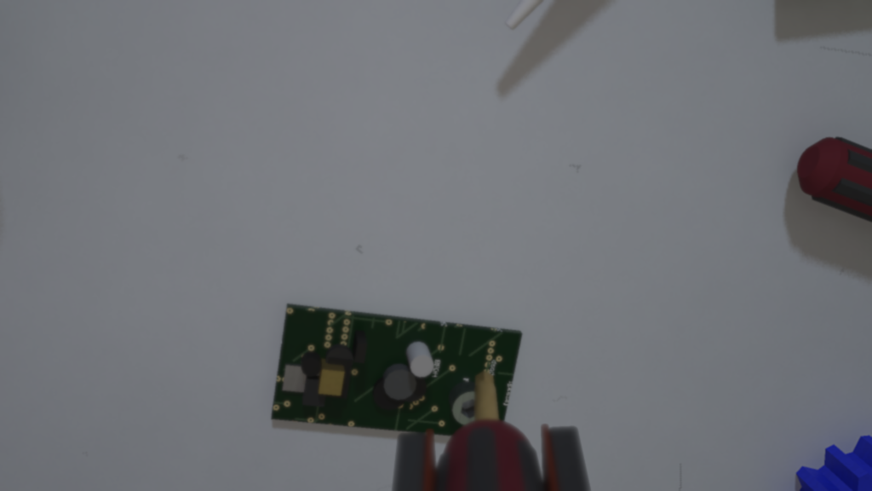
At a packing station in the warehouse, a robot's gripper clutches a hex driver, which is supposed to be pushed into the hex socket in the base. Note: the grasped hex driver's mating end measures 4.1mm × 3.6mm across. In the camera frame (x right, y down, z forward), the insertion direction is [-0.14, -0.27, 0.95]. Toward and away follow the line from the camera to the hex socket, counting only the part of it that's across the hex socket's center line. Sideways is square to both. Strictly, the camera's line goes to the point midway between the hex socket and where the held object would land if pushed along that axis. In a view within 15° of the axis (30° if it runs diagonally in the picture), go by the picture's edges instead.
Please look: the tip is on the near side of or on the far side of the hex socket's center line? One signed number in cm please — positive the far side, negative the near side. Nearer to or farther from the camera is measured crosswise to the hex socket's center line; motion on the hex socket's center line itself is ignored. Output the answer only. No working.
-1.26

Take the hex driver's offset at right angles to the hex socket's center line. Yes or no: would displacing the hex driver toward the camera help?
No

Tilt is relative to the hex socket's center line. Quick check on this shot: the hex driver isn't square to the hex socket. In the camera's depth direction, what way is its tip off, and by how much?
Away from the camera, 15°

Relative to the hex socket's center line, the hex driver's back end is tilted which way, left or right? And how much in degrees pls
5° left

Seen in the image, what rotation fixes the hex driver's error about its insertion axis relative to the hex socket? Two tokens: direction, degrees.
clockwise 12

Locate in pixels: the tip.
(484, 380)

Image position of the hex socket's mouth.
(470, 408)

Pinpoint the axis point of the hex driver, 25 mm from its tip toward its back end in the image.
(486, 409)

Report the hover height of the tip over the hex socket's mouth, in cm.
1.53

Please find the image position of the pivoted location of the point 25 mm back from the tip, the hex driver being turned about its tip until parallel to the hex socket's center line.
(510, 434)

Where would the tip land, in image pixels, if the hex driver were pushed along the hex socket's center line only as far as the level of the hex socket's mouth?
(471, 352)
